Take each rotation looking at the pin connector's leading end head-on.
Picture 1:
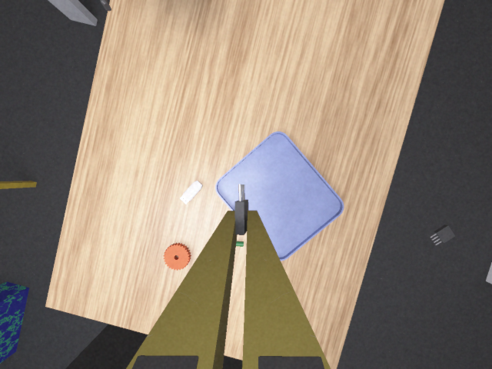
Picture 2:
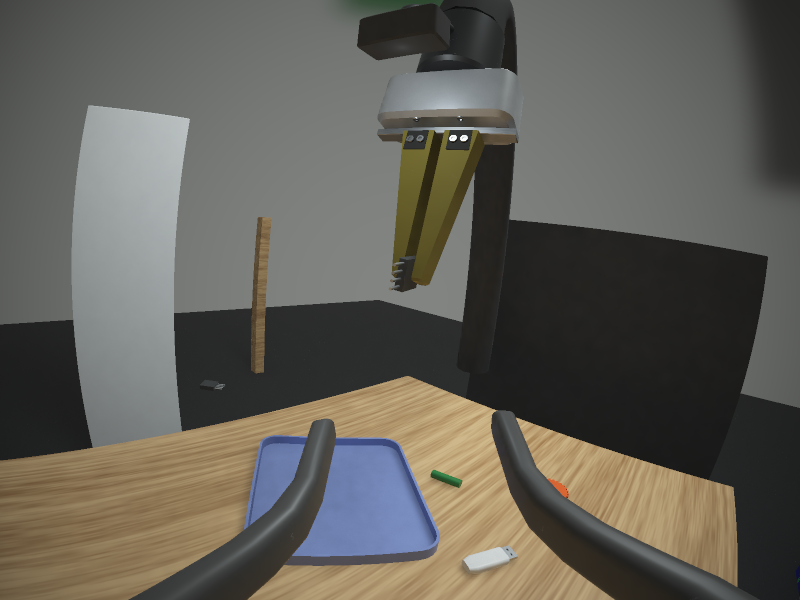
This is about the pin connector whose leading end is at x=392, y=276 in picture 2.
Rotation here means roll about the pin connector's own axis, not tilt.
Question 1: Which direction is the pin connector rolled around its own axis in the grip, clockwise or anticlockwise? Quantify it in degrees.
clockwise, 7 deg

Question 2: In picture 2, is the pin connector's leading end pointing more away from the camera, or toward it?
toward
